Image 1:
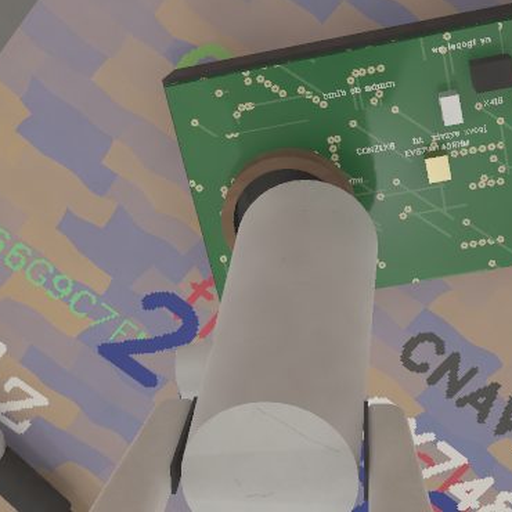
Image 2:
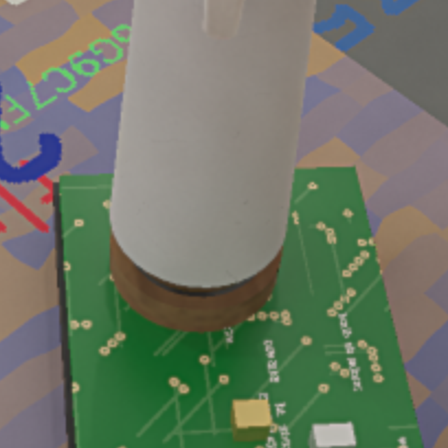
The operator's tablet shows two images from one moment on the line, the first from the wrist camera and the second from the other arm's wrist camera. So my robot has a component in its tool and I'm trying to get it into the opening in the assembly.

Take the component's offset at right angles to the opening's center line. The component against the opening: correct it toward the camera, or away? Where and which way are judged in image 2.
away
